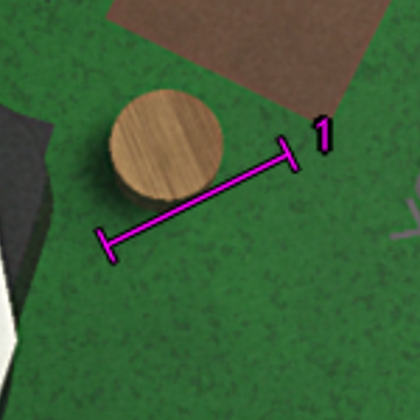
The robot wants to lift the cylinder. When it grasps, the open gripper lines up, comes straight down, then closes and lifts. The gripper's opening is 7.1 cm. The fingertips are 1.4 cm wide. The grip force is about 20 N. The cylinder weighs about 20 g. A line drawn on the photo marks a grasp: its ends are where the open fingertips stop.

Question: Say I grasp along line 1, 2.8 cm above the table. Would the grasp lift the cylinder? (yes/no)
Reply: no
